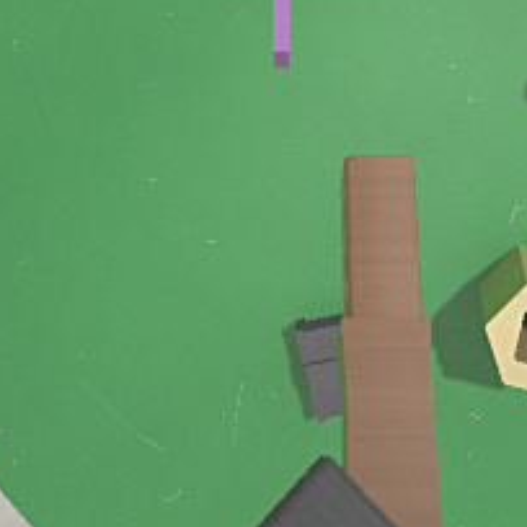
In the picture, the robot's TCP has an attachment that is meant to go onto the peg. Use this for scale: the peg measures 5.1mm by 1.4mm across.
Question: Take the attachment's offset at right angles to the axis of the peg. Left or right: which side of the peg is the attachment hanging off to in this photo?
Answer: right

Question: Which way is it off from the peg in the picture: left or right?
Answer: Right

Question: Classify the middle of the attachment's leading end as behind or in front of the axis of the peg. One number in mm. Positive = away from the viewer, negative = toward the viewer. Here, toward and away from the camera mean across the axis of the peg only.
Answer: -1.6

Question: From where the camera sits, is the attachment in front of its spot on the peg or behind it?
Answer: in front

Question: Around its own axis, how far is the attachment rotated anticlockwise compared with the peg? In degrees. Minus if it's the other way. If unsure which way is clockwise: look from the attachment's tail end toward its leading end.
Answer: 0.0

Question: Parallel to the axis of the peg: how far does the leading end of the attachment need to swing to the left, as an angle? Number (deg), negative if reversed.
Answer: -0.3

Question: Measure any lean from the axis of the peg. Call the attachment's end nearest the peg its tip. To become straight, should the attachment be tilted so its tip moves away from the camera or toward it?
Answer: It should be tilted so its tip moves toward the camera.

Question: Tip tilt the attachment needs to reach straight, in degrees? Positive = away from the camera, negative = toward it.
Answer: -2.7°
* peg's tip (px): [281, 60]
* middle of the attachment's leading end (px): [375, 171]
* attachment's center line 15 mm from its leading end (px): [382, 340]
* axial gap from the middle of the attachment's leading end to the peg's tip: 11.6 mm
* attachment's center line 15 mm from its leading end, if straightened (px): [381, 341]
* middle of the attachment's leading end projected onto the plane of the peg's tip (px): [371, 53]
